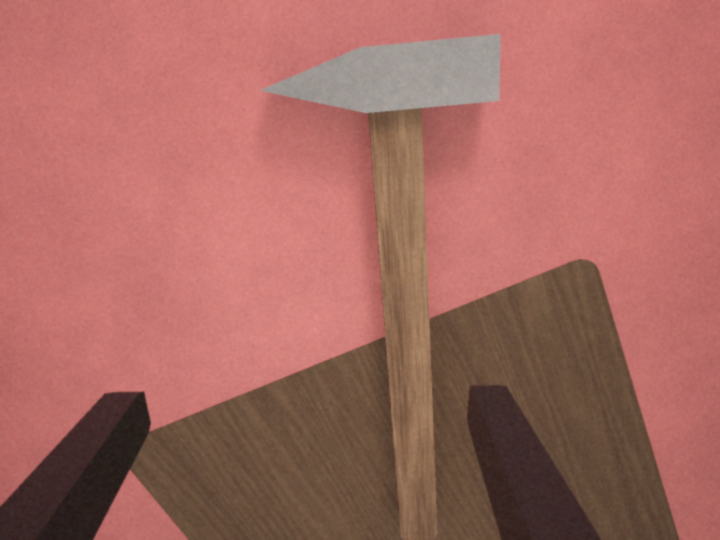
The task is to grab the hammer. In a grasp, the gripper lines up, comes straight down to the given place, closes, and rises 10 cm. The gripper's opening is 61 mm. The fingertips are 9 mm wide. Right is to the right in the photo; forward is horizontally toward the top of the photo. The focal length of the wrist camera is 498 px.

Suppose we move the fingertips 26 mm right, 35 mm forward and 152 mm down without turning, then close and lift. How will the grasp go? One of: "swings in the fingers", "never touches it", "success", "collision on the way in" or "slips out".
success

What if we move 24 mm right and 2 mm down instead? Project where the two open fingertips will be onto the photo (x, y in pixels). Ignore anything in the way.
[275, 400] and [589, 394]

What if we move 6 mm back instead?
[152, 430] and [465, 424]

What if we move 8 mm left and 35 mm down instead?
[169, 320] and [408, 315]

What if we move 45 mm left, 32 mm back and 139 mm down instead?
[176, 275] and [305, 273]

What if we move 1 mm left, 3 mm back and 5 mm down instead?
[157, 404] and [457, 398]
